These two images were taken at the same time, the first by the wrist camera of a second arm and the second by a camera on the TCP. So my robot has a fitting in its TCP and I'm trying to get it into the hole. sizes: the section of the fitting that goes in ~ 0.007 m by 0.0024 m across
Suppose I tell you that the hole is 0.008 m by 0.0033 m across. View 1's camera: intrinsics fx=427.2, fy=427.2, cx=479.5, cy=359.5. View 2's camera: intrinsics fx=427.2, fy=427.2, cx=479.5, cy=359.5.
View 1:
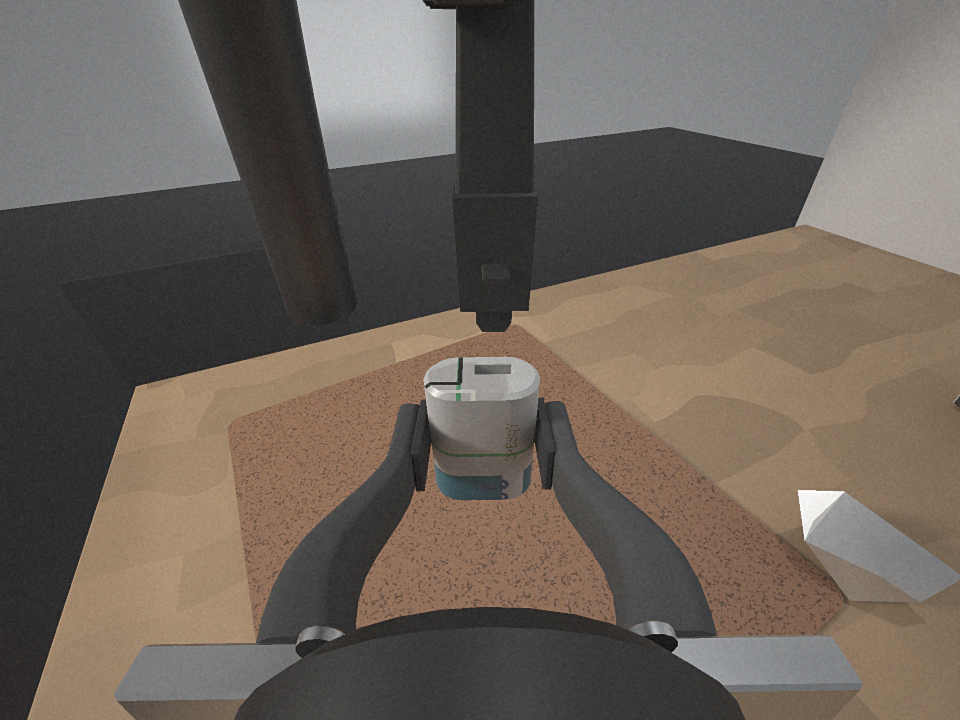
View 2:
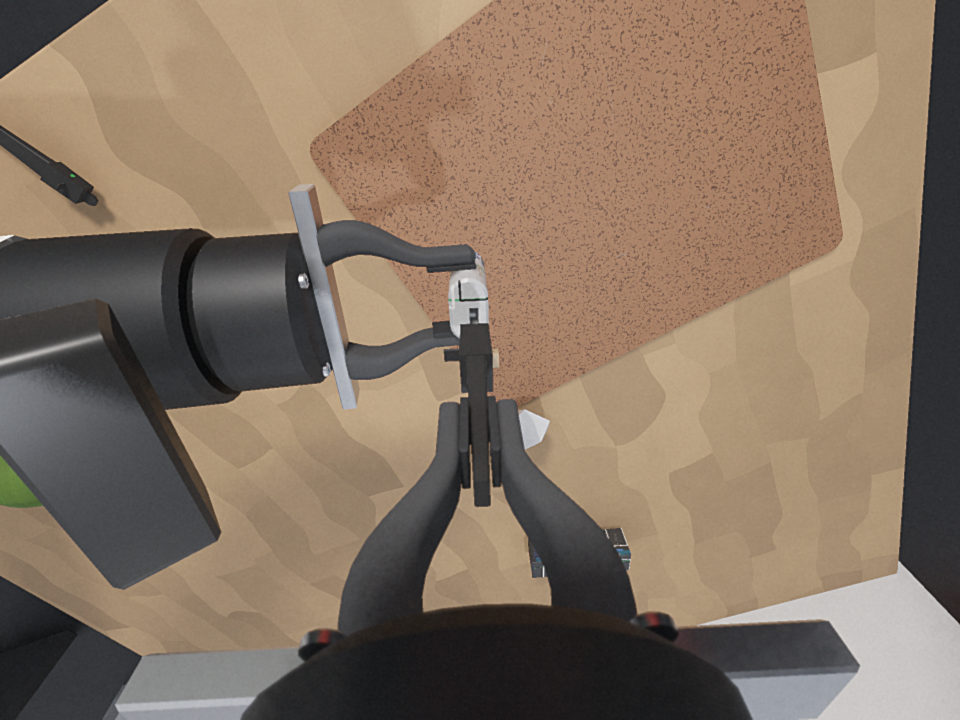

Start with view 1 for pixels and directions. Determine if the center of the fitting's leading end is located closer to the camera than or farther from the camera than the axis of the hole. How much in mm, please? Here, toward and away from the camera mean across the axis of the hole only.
0.0 mm
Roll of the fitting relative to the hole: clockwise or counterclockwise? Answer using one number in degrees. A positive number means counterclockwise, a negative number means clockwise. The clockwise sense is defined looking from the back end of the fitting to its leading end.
0
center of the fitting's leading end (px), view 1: (493, 329)
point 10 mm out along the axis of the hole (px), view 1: (493, 330)
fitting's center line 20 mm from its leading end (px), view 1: (493, 233)
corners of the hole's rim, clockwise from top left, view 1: (474, 364), (511, 363), (512, 373), (474, 374)
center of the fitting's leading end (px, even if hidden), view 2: (474, 330)
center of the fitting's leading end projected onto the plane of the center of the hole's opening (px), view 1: (493, 368)
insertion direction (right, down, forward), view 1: [0.02, 0.80, 0.61]
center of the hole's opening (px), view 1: (493, 368)
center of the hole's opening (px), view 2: (474, 318)
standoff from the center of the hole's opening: 10.1 mm
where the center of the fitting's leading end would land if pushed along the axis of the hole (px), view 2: (474, 318)
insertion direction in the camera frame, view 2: [-0.03, -0.52, 0.86]
